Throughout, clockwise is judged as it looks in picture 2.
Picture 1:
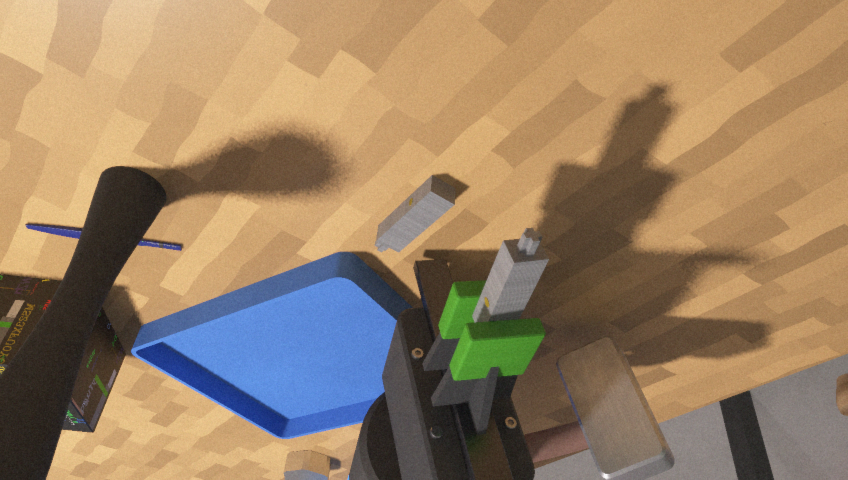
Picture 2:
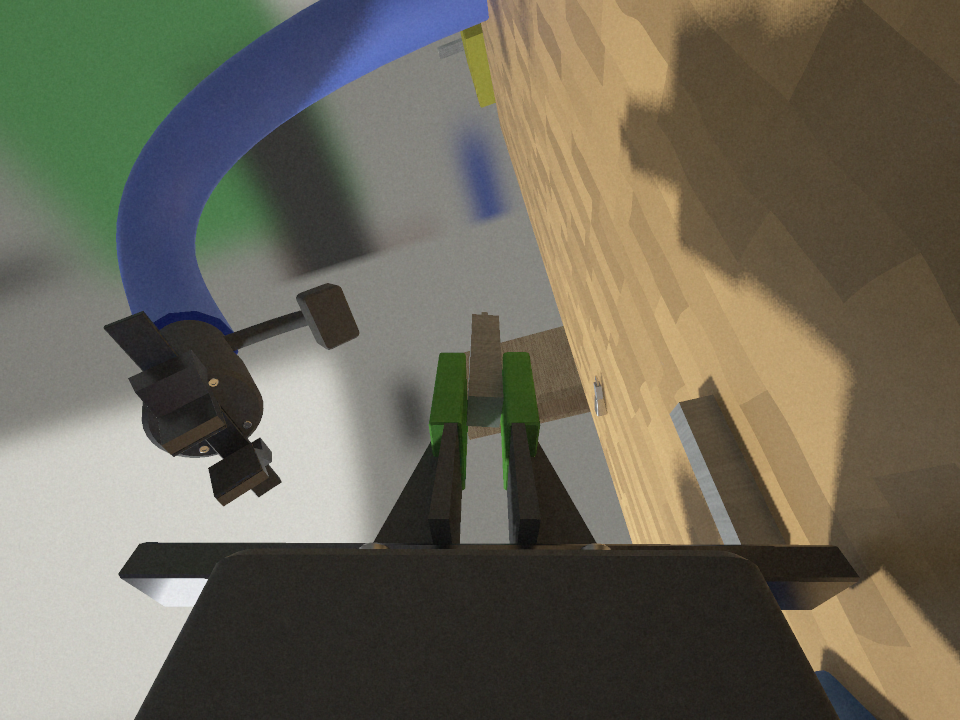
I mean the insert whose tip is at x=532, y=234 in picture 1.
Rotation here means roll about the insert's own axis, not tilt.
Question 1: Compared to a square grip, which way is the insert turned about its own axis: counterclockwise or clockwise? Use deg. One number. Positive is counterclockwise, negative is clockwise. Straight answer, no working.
-4.3
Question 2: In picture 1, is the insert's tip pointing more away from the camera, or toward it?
Toward
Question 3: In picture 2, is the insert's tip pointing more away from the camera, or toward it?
Away
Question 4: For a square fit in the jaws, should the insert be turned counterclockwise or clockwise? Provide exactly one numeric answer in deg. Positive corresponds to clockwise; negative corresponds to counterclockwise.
-4.3
